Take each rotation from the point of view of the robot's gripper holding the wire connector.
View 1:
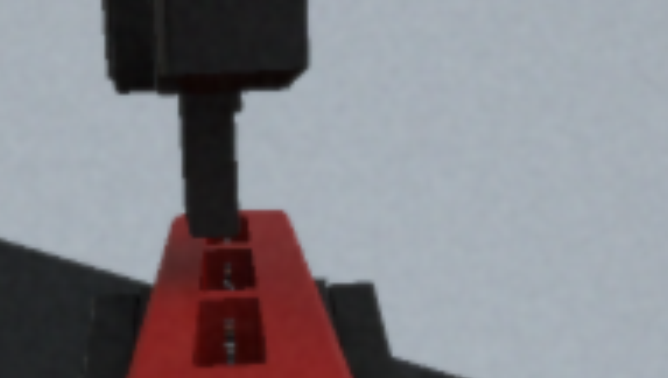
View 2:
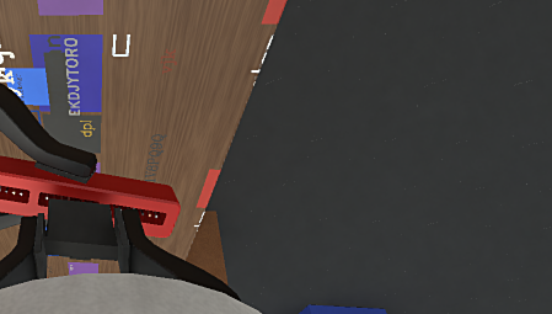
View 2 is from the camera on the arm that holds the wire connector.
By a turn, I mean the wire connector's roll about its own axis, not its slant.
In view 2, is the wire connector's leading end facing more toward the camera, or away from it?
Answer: Away
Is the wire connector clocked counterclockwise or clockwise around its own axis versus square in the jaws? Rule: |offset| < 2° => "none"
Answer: Clockwise
